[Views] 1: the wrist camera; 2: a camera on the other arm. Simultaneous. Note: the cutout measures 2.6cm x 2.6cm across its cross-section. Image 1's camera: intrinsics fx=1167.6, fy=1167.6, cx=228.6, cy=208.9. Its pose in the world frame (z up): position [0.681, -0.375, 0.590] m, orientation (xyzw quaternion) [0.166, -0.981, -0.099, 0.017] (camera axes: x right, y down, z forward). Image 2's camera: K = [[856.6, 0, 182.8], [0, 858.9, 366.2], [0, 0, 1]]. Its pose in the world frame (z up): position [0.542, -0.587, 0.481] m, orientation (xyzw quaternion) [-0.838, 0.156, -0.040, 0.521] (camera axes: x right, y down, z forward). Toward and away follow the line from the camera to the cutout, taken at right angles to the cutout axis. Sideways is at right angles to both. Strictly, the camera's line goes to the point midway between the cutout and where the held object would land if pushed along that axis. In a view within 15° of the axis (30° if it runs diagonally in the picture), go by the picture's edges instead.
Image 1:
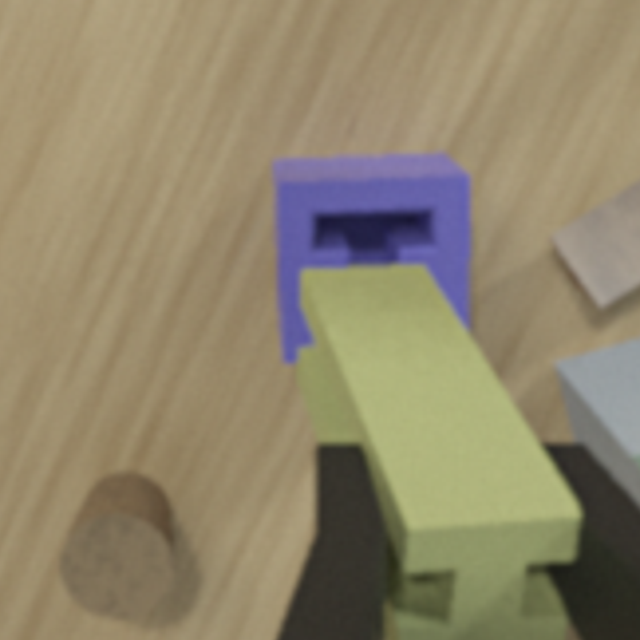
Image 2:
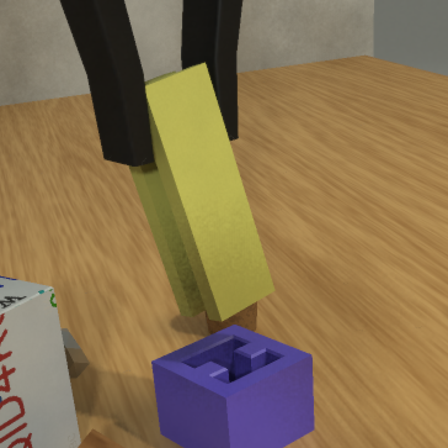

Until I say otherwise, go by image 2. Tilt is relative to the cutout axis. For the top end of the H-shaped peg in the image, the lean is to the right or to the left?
left
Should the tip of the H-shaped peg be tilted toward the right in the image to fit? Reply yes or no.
no
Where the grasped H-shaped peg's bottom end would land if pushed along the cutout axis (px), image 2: (231, 348)
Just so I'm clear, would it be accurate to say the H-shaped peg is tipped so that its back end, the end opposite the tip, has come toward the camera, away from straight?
No
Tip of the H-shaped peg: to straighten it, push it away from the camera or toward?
Away
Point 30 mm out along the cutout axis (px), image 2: (224, 280)
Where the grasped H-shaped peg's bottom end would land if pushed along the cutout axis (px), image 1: (350, 298)
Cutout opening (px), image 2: (230, 358)
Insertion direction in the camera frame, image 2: [0.10, 0.89, 0.45]
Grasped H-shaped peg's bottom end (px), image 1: (359, 322)
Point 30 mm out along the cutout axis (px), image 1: (393, 310)
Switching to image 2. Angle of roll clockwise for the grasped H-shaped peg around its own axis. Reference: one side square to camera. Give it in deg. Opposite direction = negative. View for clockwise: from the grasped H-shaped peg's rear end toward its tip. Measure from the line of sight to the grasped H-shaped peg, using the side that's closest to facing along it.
-32.9
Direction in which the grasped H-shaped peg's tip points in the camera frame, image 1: [-0.13, -0.40, 0.91]
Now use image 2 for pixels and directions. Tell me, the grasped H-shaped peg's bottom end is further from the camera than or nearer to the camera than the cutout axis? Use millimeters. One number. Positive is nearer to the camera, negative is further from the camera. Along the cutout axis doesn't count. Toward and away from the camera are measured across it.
-8.0
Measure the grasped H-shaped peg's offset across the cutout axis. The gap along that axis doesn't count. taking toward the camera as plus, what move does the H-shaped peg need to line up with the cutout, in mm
+8.0 mm
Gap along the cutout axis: 18.0 mm
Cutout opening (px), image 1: (374, 271)
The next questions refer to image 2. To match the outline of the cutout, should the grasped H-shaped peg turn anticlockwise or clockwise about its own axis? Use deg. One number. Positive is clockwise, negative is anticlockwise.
-2.2
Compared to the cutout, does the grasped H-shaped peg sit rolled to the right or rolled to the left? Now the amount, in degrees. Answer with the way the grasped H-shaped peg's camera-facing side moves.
2.2° left
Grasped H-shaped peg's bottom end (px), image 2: (227, 303)
